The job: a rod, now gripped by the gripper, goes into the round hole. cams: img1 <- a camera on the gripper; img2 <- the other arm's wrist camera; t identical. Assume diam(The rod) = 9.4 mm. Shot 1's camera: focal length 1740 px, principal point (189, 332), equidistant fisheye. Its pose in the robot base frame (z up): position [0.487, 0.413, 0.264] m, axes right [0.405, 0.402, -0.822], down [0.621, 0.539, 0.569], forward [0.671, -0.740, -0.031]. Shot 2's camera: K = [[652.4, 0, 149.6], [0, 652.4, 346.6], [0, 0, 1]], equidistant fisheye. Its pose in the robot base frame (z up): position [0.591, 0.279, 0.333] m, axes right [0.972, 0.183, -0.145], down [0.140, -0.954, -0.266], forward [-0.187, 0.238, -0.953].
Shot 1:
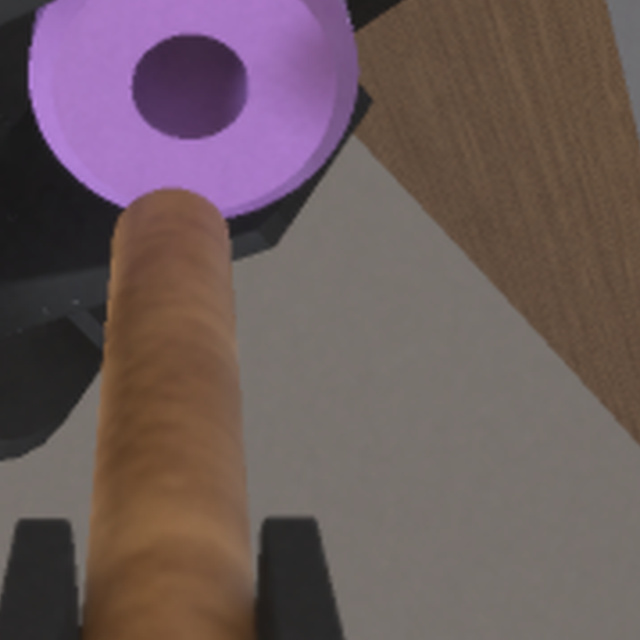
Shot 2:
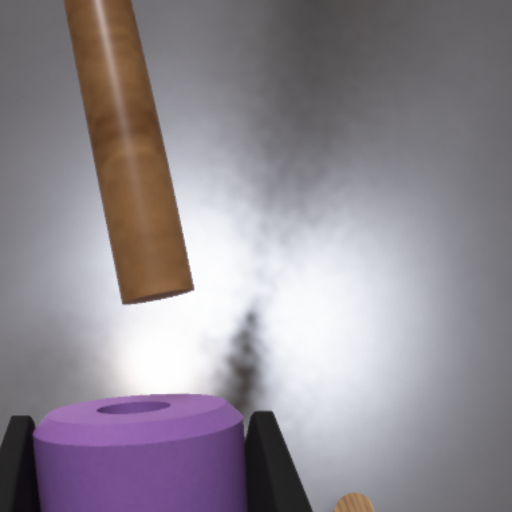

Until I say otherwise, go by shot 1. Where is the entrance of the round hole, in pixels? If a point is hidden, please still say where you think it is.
(190, 87)
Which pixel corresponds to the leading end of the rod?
(171, 242)
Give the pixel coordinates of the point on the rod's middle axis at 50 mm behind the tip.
(169, 595)
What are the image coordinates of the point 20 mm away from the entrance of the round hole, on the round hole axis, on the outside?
(194, 203)
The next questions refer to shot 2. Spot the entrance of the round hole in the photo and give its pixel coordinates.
(133, 407)
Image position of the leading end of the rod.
(158, 296)
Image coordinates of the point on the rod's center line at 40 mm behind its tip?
(101, 19)
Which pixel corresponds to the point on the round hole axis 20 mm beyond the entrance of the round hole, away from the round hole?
(122, 259)
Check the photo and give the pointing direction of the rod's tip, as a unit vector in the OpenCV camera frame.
[0.20, 0.98, -0.02]
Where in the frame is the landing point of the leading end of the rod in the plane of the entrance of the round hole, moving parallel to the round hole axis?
(167, 411)
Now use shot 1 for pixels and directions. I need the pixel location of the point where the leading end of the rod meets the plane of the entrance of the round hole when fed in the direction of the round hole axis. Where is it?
(170, 156)
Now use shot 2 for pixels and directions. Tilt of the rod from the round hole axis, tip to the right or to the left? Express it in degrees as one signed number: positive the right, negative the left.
+7
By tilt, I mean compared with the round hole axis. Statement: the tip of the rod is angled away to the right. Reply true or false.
true
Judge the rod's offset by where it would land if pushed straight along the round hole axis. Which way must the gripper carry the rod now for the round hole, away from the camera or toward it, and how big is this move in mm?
Away from the camera, 5 mm.
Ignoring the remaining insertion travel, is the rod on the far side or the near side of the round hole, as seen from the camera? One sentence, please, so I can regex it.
It is on the near side.
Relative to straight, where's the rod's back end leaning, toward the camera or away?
It's leaning away from the camera.
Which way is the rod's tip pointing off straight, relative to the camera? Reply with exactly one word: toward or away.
toward
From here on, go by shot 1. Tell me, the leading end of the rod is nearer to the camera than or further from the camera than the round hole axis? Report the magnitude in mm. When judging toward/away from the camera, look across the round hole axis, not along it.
further, 7 mm
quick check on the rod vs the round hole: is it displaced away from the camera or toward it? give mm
away from the camera, 7 mm
